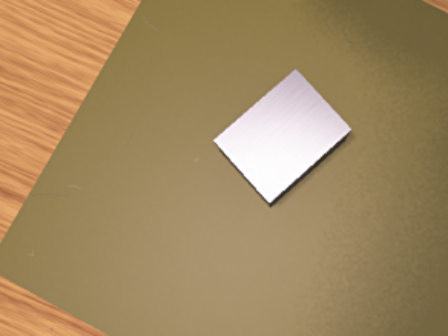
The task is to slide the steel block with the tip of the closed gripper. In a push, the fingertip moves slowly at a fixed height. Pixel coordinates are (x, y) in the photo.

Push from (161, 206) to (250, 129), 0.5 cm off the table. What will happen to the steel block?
It slides, and turns clockwise by about 40° (seen from above).
